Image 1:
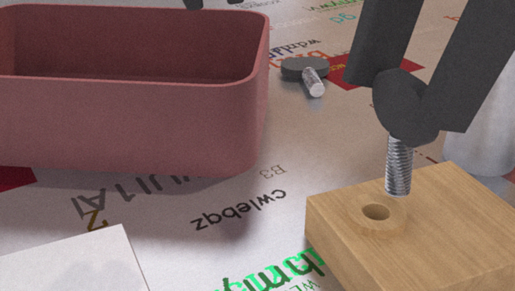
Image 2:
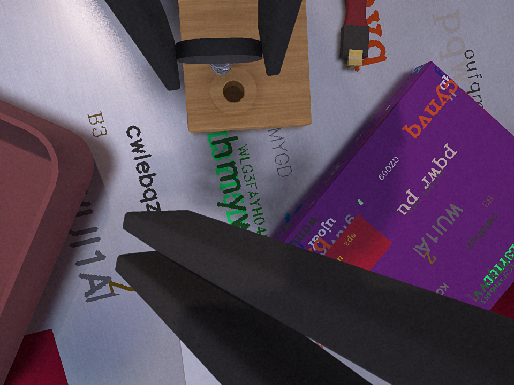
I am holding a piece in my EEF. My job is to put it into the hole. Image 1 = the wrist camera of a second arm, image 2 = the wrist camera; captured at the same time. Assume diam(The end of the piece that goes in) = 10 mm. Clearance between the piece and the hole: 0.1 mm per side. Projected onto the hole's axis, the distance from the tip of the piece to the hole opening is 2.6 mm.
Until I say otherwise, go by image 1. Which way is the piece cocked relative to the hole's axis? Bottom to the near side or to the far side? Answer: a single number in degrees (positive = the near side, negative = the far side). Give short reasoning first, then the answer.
Bottom at [397, 190]
30 mm back along its center line: [402, 124]
If it were straight, that would be at [408, 123]
The difference has a component of 1.4 px to the near side
At about 1.3 px/mm, that's 1.4 / 1.3 = 1.1 mm
Its upper end leans asin(1.1 / 30) = 2° that way, so its bottom points to the far side
So: -2
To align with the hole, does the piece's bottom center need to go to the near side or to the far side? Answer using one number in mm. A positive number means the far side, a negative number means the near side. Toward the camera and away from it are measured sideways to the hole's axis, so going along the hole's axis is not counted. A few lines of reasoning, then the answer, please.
Bottom at [397, 190], hole at [376, 211]
Gap along the axis ≈ 2.6 mm
Pushed straight in, it lands at [396, 196]
Its miss has a component of 18.1 px to the far side
Scale that way ≈ 1.54 px/mm
Offset = 18.1 / 1.54 = 11.8 mm
So: -11.8
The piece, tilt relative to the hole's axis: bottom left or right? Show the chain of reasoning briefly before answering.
Bottom at [397, 190]
30 mm back along its center line: [402, 124]
If it were straight, that would be at [408, 123]
The difference has a component of 5.6 px left
At about 2.88 px/mm, that's 5.6 / 2.88 = 1.9 mm
Its upper end leans asin(1.9 / 30) = 4° that way, so its bottom points right
So: right
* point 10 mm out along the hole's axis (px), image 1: [379, 189]
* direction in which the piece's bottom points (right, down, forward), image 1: [0.07, 0.85, 0.53]
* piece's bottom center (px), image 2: [221, 64]
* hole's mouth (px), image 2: [233, 91]
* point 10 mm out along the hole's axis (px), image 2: [234, 88]
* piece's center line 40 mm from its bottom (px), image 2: [219, 50]
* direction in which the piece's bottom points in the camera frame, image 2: [-0.06, -0.16, 0.98]
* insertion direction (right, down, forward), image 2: [-0.07, -0.09, 0.99]
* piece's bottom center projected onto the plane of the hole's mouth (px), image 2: [221, 65]
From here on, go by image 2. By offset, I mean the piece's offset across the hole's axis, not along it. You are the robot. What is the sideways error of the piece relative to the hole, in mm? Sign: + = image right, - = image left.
-5.8 mm
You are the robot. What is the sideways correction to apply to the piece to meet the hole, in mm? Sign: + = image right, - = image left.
+5.8 mm
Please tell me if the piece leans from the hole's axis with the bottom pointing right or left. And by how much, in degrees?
right, 1 degree
